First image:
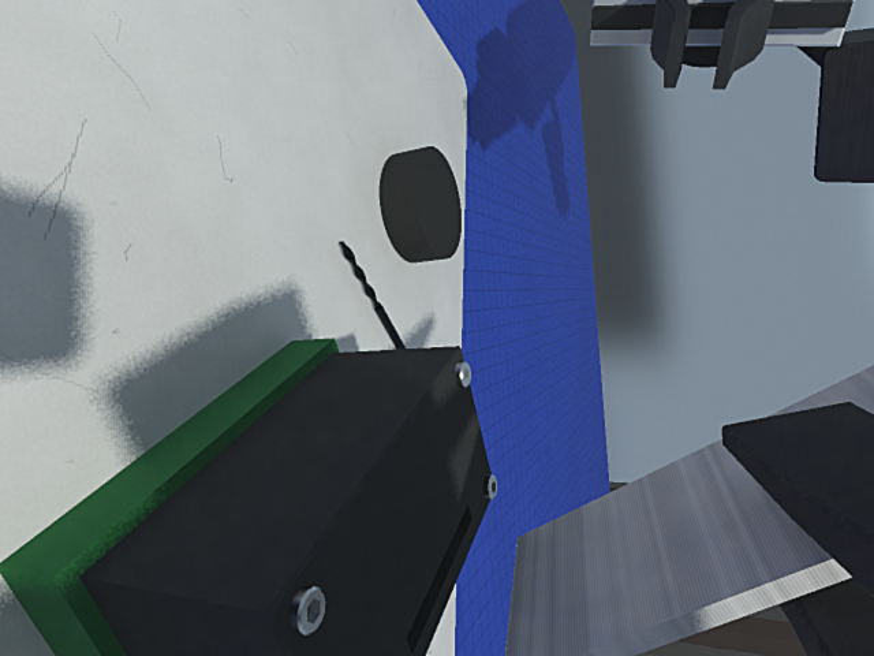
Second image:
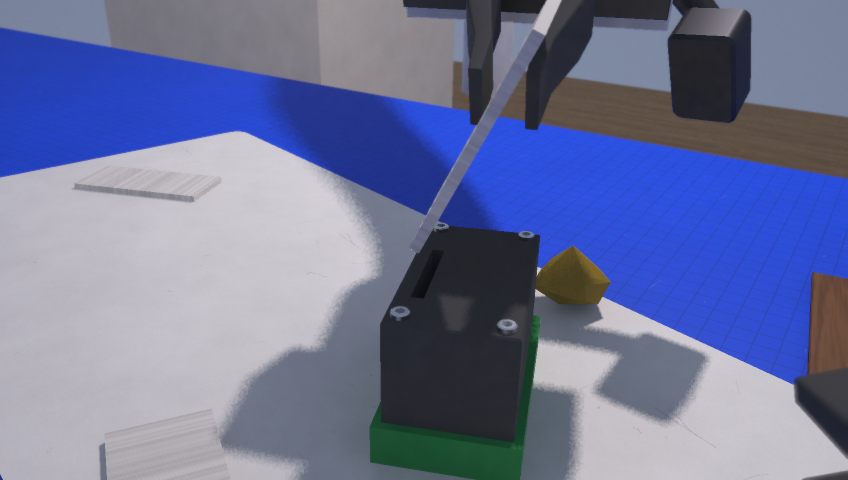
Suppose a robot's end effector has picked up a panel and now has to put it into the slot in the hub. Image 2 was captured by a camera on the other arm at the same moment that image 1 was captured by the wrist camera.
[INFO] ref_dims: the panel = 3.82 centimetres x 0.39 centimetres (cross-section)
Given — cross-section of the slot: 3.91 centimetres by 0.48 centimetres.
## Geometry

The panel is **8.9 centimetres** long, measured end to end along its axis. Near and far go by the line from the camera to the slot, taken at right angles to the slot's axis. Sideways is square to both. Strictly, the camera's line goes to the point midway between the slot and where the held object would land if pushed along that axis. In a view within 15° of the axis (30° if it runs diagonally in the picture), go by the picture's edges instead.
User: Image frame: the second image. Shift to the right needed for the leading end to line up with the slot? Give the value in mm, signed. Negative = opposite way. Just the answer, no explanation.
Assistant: 0.1

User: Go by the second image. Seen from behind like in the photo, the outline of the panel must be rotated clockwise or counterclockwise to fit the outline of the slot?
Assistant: counterclockwise

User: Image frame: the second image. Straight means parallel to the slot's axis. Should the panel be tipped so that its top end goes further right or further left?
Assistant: left

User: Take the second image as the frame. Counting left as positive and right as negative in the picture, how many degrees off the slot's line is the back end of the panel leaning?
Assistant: -22°

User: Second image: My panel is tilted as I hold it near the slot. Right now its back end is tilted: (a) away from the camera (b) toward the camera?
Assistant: b

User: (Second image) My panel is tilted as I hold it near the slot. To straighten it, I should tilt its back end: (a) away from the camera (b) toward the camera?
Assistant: a

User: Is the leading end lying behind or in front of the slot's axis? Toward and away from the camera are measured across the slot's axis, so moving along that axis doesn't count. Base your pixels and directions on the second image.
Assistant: behind

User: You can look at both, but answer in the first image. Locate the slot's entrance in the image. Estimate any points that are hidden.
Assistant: (443, 570)

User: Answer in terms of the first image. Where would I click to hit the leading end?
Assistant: (515, 606)

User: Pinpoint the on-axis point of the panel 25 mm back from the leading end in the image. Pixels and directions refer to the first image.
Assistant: (623, 560)

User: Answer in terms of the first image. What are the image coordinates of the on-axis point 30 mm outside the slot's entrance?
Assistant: (576, 587)

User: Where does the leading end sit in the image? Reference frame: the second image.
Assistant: (429, 221)

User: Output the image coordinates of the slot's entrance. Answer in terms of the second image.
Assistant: (428, 272)

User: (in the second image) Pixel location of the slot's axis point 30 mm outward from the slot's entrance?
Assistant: (429, 197)

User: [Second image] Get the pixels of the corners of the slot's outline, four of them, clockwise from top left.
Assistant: (432, 249), (444, 250), (423, 298), (410, 297)

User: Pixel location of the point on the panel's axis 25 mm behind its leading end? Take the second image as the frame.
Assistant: (457, 171)

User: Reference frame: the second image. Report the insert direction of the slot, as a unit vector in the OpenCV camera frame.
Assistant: [-0.01, 0.90, 0.43]

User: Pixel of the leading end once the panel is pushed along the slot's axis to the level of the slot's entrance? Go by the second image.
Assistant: (428, 265)

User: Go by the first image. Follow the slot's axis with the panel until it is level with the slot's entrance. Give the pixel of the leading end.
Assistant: (435, 594)

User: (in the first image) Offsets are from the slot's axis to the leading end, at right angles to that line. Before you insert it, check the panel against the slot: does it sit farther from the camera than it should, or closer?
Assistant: Closer

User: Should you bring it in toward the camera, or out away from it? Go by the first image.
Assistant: Out away from it
